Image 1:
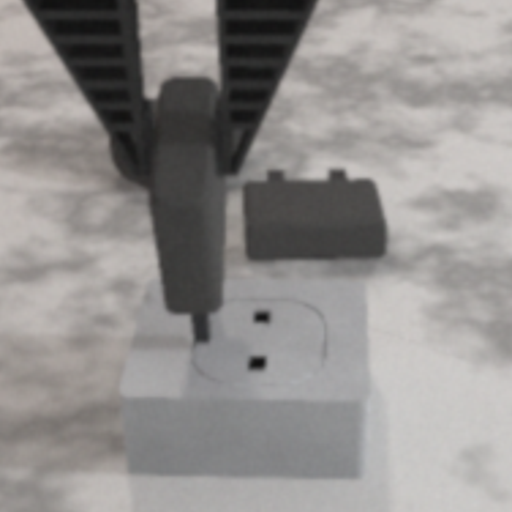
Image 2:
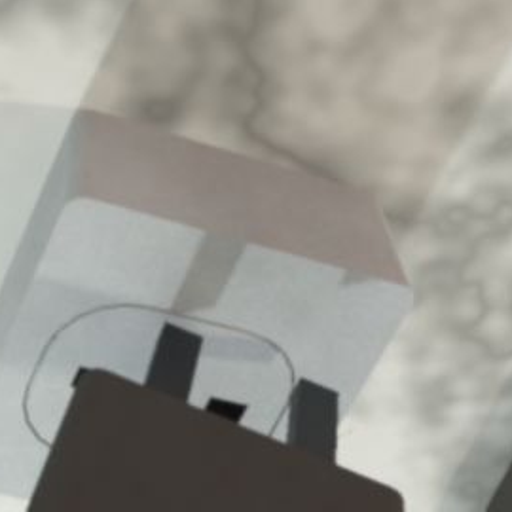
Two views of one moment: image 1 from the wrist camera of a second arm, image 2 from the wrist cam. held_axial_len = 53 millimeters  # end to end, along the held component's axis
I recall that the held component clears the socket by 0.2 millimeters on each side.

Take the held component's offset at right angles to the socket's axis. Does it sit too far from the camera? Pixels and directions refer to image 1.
Yes.
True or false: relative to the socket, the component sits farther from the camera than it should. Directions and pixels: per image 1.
True
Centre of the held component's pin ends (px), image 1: [204, 304]
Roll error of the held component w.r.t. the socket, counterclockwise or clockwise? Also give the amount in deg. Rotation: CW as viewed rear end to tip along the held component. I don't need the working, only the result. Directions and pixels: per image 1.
Counterclockwise, 2 degrees
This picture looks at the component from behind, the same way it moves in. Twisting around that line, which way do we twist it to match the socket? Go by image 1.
Clockwise.
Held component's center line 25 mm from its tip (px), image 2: [225, 497]
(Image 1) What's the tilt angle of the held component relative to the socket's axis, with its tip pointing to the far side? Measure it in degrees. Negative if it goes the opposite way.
+15
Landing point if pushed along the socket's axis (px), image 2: [244, 340]
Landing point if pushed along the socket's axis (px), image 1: [205, 321]
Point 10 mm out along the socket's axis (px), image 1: [259, 304]
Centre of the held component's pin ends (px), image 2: [247, 364]
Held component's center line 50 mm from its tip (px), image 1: [185, 145]
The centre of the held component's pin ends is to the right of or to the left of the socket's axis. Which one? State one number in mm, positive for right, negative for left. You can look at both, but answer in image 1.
-13.8
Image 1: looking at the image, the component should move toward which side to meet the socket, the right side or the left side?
the right side
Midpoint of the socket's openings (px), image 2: [161, 396]
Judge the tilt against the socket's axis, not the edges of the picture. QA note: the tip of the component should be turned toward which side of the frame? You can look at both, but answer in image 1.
Left
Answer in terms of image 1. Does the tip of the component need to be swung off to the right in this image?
No.
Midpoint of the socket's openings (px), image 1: [259, 339]
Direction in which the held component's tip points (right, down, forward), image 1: [0.01, 0.63, 0.77]
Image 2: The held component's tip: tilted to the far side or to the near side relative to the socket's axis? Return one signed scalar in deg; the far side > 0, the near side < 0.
+8
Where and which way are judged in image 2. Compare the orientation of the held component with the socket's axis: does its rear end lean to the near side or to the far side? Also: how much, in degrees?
Near side, 8 degrees
